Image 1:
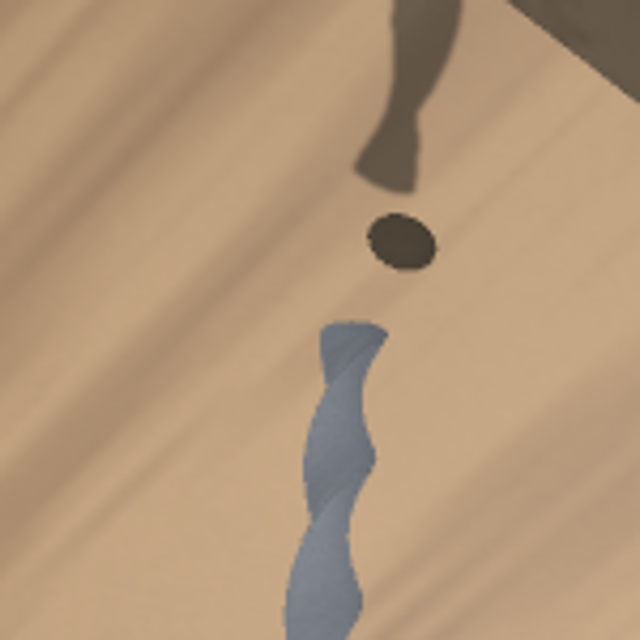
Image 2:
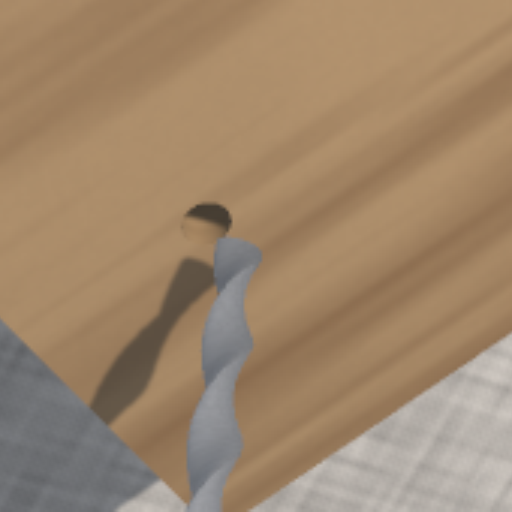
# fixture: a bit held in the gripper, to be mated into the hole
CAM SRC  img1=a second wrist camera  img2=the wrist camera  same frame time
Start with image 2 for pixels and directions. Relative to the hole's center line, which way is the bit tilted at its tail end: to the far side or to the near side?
Near side
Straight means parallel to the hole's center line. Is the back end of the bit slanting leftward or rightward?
It slants leftward.
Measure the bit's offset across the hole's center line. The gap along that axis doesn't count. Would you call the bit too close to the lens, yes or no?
Yes
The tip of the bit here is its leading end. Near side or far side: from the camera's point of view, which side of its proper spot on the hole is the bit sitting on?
Near side
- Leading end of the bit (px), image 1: [353, 333]
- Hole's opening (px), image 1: [402, 242]
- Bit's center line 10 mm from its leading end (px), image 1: [336, 490]
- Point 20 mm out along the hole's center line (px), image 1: [278, 571]
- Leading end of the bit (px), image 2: [239, 248]
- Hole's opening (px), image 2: [206, 223]
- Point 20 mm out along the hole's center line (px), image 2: [244, 443]
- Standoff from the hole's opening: 4.5 mm
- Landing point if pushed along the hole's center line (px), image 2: [231, 205]
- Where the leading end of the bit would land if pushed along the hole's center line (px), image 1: [379, 268]
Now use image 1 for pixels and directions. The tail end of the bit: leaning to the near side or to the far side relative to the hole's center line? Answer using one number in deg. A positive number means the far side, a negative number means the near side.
-7
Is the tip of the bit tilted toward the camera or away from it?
away
